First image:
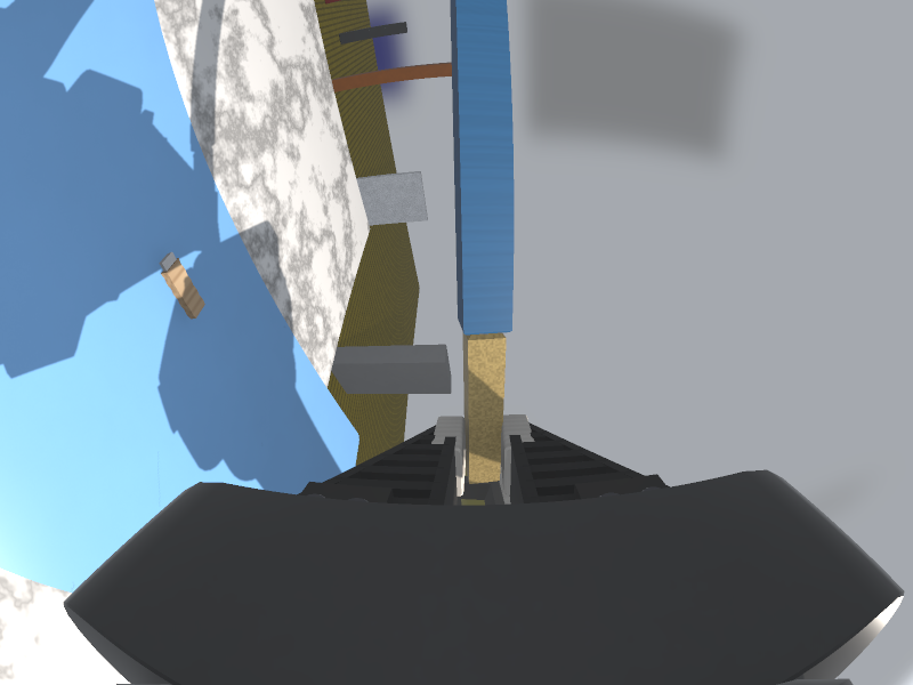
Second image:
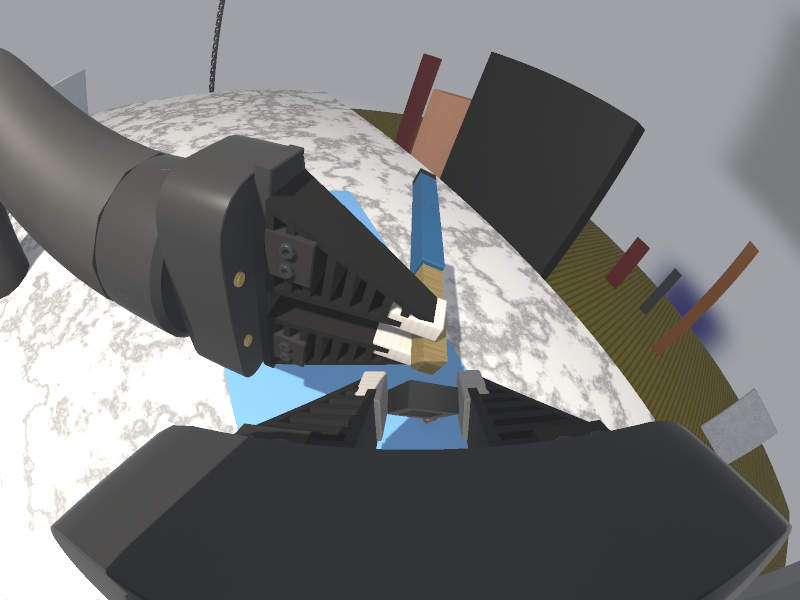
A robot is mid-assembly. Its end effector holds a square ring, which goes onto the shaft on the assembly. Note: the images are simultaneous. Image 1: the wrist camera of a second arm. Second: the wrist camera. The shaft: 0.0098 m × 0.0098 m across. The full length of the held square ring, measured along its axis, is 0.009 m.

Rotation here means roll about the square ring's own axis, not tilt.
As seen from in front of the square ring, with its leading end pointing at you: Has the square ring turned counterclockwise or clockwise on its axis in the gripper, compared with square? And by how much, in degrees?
Counterclockwise, 28°
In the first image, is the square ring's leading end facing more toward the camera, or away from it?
Toward
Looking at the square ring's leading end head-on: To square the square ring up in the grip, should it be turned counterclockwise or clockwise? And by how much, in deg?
Clockwise, 28°
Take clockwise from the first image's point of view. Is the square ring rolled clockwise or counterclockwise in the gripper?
Counterclockwise
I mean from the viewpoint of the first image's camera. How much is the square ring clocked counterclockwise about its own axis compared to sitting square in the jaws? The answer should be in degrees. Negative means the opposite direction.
+28
